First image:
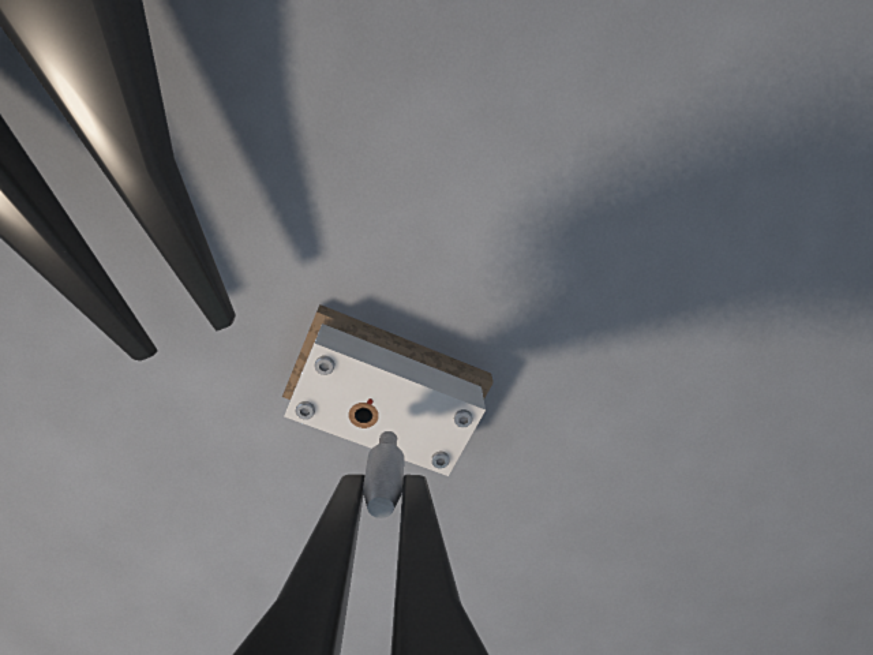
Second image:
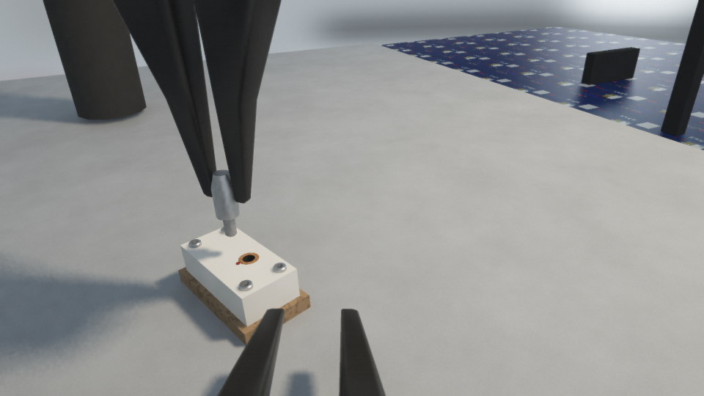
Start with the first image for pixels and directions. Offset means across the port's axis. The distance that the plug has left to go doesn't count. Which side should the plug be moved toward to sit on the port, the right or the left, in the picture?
left

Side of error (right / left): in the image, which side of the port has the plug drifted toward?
Right

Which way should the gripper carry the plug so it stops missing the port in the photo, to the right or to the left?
It should carry it to the left.
